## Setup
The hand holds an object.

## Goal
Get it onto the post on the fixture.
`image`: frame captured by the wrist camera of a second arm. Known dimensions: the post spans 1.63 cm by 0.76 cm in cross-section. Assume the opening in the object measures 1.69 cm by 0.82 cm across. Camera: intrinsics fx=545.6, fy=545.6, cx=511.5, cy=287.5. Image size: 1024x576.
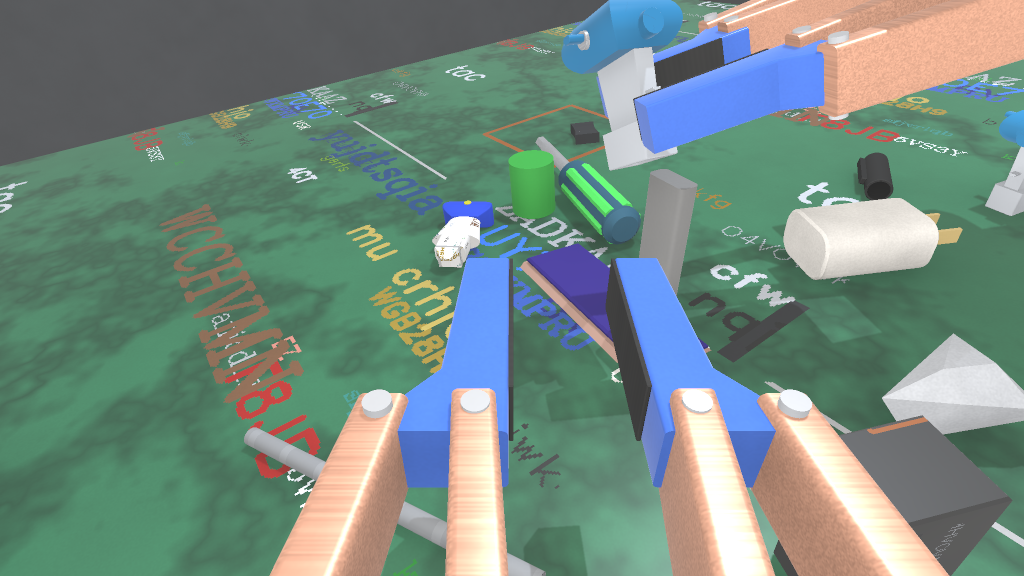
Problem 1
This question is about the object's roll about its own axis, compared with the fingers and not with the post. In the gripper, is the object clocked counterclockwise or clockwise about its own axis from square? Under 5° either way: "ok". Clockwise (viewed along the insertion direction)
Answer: Counterclockwise
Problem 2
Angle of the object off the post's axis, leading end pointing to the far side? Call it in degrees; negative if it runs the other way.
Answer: -24
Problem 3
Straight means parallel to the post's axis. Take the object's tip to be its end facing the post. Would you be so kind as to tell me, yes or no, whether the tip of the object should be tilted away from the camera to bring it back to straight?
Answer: Yes
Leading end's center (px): (642, 162)
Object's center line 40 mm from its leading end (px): (618, 33)
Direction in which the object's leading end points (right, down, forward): [0.21, 0.97, 0.12]
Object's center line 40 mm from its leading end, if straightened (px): (659, 24)
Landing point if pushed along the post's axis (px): (640, 178)
